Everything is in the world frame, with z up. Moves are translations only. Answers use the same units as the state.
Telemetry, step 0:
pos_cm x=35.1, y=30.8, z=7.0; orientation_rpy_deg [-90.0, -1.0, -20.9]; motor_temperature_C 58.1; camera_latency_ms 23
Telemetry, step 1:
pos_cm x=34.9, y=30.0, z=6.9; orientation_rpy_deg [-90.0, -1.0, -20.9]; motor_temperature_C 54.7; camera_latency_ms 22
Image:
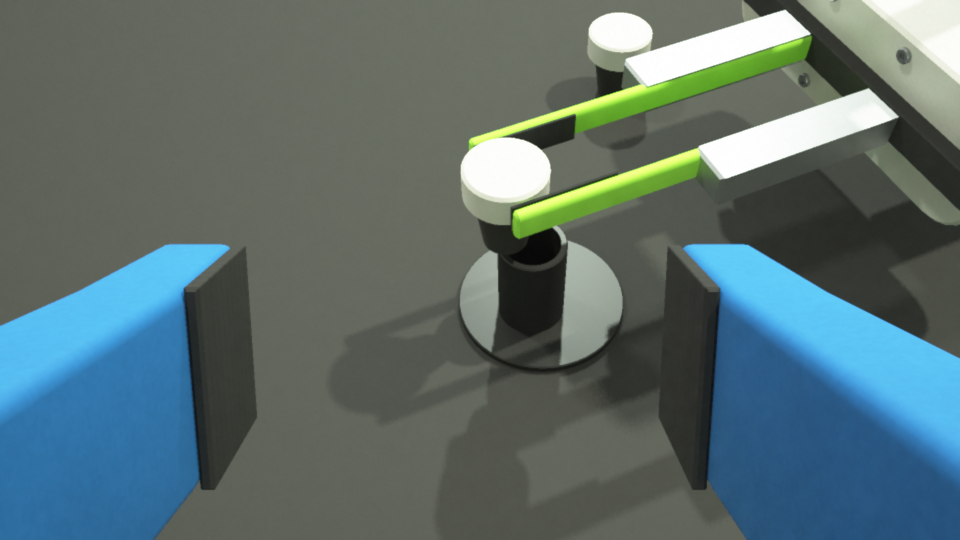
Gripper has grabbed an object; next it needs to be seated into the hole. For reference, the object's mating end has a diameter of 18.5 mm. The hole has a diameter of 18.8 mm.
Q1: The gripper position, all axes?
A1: x=34.9, y=30.0, z=6.9
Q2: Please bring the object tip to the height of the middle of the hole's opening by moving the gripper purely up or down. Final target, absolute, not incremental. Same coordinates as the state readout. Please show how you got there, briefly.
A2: Now at x=34.9, y=30.0, z=6.9
Move by x=0.0, y=0.0, z=-0.7
x: 34.9 + 0.0 = 34.9
y: 30.0 + 0.0 = 30.0
z: 6.9 - 0.7 = 6.2
Answer: x=34.9, y=30.0, z=6.2
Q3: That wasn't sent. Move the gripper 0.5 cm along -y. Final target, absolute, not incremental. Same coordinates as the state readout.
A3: x=34.9, y=29.5, z=6.9
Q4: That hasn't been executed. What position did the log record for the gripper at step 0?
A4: x=35.1, y=30.8, z=7.0
